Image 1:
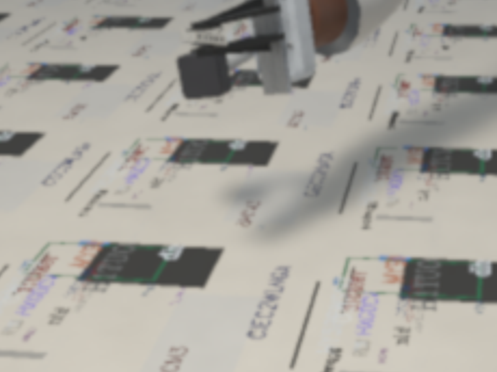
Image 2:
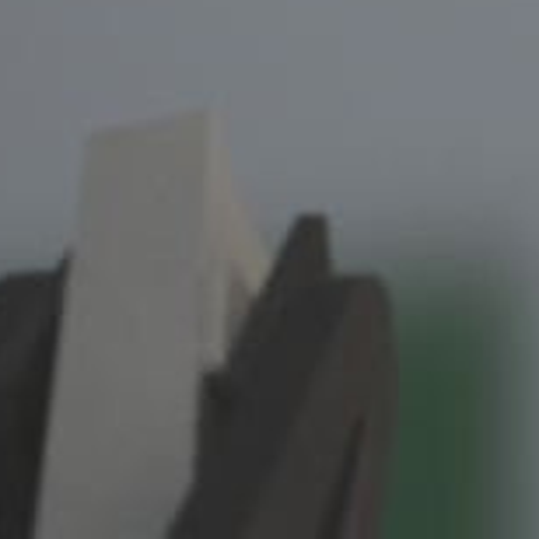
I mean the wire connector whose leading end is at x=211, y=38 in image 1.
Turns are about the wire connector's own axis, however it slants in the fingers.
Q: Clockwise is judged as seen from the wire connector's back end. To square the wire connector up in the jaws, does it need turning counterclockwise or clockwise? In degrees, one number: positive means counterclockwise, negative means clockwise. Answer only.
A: -15
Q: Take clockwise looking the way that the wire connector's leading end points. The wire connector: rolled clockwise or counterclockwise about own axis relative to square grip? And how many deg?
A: 15° counterclockwise
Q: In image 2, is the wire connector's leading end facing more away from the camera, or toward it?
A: away
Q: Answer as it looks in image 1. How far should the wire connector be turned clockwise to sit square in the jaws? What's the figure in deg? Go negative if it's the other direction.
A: -15
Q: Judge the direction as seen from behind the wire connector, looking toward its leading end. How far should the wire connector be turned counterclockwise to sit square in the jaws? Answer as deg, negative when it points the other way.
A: -15
